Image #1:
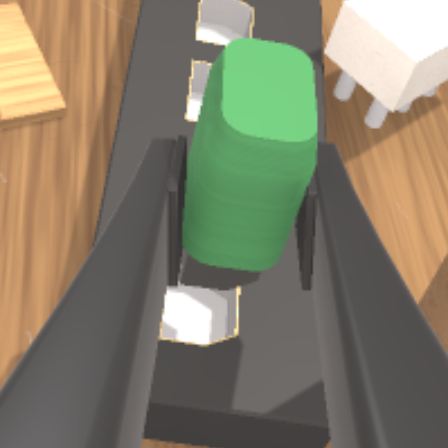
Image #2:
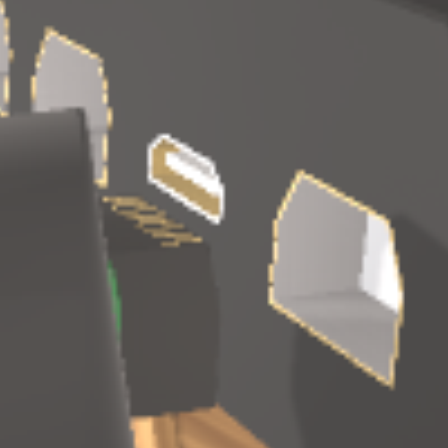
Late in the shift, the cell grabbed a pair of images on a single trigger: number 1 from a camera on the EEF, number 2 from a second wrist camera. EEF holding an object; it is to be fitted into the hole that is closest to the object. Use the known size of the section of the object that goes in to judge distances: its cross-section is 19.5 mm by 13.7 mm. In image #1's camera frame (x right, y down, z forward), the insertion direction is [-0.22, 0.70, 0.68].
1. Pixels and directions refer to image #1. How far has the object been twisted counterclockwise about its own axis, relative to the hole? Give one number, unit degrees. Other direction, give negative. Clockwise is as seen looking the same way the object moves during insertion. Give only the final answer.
+1
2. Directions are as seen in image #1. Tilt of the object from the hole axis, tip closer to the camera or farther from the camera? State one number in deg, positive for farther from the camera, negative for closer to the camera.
-2
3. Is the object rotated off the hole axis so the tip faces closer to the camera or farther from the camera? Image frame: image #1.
closer
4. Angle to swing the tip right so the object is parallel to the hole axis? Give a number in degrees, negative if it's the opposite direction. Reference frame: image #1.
-1
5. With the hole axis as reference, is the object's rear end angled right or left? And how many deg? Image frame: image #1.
1° left
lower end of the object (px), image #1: [220, 245]
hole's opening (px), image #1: [201, 297]
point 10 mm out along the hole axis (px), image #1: [212, 268]
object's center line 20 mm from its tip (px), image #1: [243, 171]
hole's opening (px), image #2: [335, 269]
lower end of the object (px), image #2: [169, 290]
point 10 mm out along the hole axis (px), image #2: [242, 281]
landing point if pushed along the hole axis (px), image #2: [335, 270]
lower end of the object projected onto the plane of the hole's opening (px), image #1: [201, 297]
